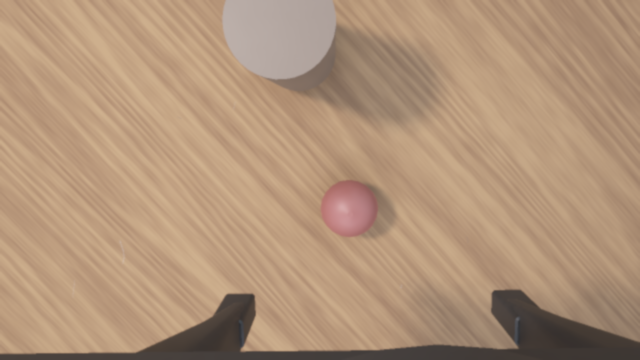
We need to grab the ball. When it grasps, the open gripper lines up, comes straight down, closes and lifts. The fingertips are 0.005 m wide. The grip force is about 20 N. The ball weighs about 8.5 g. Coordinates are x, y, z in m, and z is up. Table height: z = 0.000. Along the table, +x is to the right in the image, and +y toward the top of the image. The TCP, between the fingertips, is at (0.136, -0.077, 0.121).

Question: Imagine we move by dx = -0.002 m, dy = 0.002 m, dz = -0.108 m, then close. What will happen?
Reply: It's held firmly, and lifts cleanly.

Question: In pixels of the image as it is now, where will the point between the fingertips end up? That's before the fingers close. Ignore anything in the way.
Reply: (352, 217)

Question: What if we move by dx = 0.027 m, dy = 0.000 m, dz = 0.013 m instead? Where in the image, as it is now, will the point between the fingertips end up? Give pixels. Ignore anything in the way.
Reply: (476, 326)

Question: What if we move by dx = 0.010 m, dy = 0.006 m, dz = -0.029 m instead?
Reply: (392, 255)

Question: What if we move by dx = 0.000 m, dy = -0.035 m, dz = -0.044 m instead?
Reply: (362, 341)

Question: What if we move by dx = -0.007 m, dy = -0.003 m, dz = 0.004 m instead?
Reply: (350, 317)

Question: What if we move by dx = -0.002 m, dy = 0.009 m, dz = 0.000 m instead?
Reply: (367, 274)
